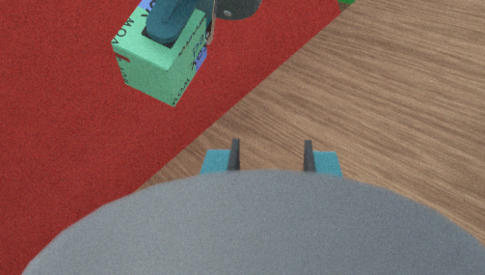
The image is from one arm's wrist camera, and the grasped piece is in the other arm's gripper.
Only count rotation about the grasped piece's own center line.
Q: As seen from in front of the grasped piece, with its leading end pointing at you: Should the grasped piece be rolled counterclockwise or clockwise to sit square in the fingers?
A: clockwise
